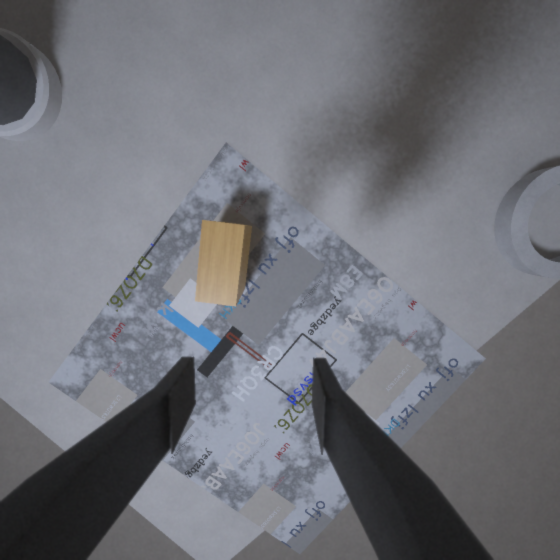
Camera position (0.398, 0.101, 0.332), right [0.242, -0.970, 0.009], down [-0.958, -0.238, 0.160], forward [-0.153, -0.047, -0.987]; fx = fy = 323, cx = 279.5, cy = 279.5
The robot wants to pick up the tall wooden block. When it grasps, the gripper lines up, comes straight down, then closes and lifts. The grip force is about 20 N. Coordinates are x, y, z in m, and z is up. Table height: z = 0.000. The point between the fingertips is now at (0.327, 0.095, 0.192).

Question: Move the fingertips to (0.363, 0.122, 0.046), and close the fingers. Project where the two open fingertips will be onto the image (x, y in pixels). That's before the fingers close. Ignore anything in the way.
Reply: (215, 260) and (275, 260)

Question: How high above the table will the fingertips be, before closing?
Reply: 0.046 m

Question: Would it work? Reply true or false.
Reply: false

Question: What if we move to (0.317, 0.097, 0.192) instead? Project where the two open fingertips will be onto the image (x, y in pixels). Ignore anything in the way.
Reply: (186, 399) and (302, 399)

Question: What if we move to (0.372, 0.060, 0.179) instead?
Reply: (291, 299) and (402, 301)

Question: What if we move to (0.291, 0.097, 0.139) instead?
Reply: (201, 391) and (285, 392)

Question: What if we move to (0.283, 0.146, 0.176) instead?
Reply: (91, 421) and (194, 422)

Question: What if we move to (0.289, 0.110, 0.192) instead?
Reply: (148, 447) and (262, 448)

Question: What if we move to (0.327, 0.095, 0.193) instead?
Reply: (195, 380) and (312, 381)

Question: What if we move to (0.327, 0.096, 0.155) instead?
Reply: (210, 350) and (304, 350)

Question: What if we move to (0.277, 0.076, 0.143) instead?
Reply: (227, 422) and (312, 423)
